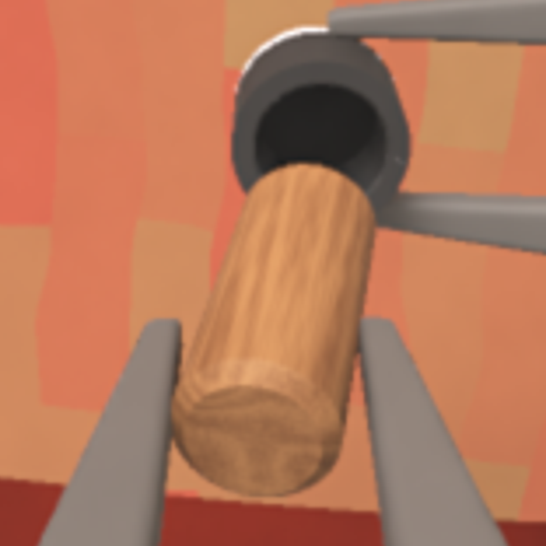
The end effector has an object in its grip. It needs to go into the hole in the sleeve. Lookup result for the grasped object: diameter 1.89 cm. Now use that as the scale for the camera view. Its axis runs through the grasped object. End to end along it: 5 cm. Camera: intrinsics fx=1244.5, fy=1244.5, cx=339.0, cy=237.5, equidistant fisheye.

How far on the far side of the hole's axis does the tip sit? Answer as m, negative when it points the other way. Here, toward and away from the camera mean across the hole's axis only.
-0.0007

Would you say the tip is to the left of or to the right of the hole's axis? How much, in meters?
left, 0.0028 m

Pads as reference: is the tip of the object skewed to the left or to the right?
right

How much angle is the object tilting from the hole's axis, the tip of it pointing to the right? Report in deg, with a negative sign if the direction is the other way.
9

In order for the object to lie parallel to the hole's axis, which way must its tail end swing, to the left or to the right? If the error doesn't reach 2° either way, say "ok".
right

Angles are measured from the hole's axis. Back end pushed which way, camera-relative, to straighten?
Toward the camera.

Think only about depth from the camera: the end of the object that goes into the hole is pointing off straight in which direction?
Toward the camera

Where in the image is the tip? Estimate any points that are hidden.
(309, 220)

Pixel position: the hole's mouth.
(321, 148)

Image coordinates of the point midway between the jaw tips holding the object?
(270, 336)

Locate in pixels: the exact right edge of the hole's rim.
(386, 142)

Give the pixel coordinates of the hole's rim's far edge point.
(327, 209)

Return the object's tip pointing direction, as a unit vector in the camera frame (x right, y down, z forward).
[0.10, -0.48, 0.87]

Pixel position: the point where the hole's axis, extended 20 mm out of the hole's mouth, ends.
(326, 193)

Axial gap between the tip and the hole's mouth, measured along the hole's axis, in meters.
0.0312 m

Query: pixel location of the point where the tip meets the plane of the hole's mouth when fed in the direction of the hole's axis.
(303, 146)

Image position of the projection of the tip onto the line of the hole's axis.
(329, 222)

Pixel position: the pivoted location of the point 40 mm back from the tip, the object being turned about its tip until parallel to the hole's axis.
(320, 359)
